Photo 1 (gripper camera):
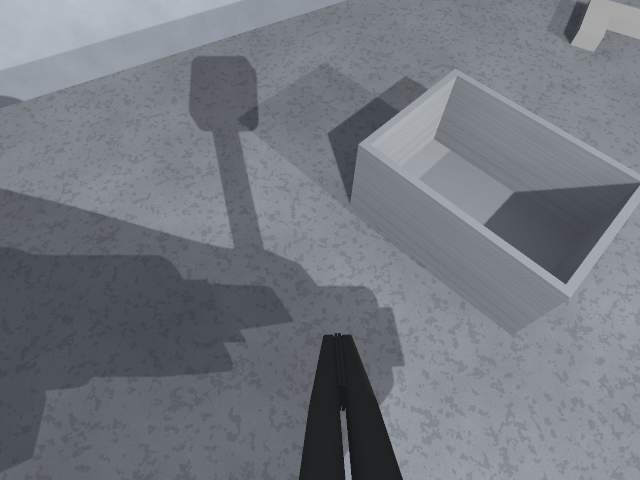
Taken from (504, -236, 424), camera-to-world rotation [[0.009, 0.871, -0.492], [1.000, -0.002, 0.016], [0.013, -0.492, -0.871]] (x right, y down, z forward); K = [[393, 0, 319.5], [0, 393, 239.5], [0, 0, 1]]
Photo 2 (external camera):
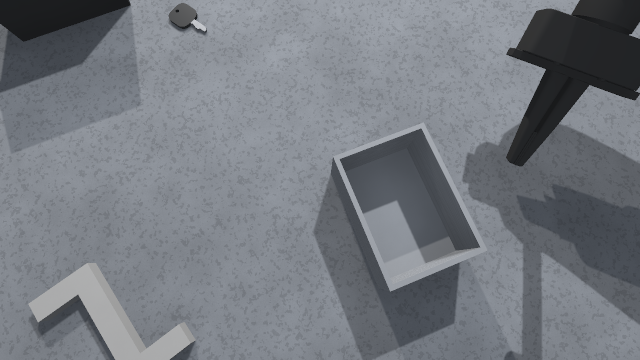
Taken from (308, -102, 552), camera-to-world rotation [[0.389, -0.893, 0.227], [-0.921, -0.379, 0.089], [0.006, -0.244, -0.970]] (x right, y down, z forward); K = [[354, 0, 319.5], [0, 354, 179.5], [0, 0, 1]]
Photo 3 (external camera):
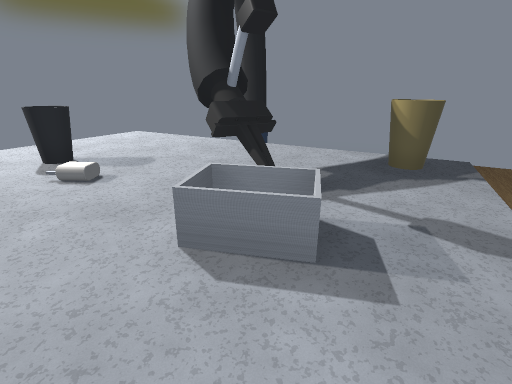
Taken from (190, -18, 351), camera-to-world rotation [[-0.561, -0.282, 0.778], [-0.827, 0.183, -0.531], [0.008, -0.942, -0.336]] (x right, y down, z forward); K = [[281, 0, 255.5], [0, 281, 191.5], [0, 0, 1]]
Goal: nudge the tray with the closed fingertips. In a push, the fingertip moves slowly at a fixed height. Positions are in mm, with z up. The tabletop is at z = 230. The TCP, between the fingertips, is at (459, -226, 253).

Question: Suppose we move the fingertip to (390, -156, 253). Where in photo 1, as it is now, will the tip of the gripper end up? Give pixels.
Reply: (466, 212)

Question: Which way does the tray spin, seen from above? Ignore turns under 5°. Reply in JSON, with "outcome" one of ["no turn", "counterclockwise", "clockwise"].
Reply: {"outcome": "no turn"}
